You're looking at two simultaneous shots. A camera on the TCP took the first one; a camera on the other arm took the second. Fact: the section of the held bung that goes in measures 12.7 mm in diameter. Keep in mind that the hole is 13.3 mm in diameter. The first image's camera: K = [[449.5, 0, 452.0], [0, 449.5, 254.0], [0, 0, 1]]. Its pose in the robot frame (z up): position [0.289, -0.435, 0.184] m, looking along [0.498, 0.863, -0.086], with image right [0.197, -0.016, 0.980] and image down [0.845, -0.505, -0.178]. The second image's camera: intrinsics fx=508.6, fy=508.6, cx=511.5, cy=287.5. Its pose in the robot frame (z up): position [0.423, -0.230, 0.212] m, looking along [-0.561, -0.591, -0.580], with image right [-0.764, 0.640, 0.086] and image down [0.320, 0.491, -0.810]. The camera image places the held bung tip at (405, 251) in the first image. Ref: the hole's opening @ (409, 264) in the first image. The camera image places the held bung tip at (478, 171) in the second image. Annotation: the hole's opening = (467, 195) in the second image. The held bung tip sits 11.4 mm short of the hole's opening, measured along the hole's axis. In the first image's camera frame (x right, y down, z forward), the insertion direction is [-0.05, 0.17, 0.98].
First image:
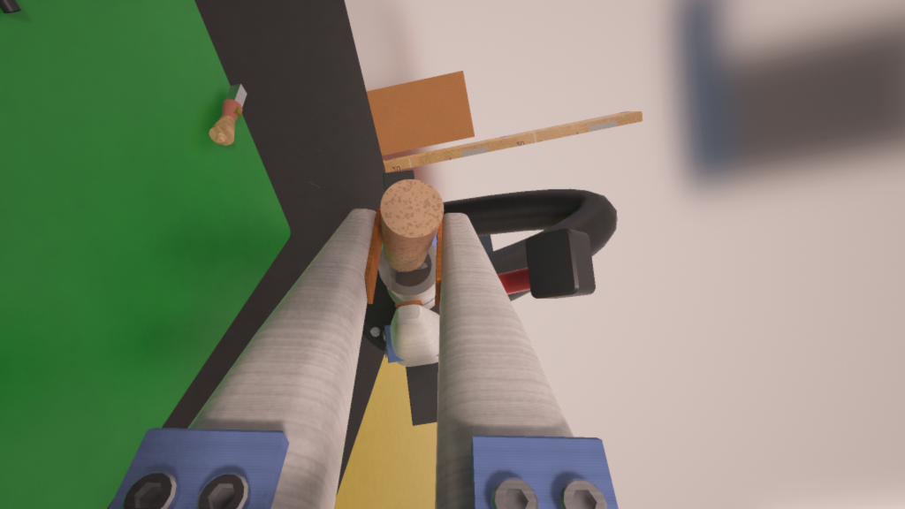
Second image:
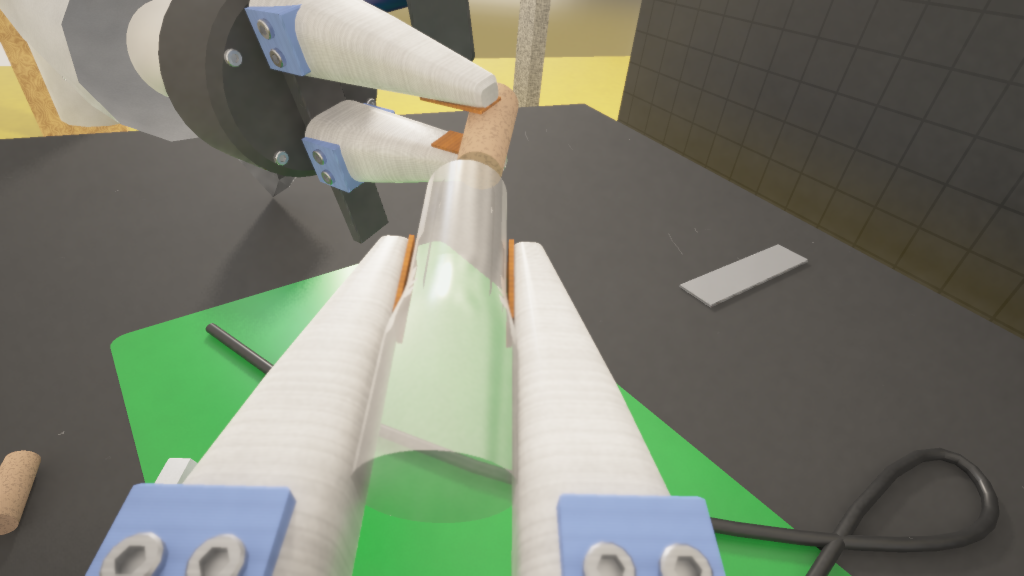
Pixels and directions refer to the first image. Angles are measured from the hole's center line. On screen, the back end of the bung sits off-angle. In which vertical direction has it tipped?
Up
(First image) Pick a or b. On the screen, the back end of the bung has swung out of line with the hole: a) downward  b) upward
b
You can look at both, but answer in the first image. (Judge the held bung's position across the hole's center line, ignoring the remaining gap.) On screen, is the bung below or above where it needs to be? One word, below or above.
above
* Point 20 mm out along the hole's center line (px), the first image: (405, 253)
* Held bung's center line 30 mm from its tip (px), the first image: (412, 209)
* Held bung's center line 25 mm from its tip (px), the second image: (492, 115)
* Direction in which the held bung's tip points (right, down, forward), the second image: [-0.12, 0.78, -0.62]
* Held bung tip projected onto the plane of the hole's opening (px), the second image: (476, 197)
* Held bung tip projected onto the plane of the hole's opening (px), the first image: (407, 257)
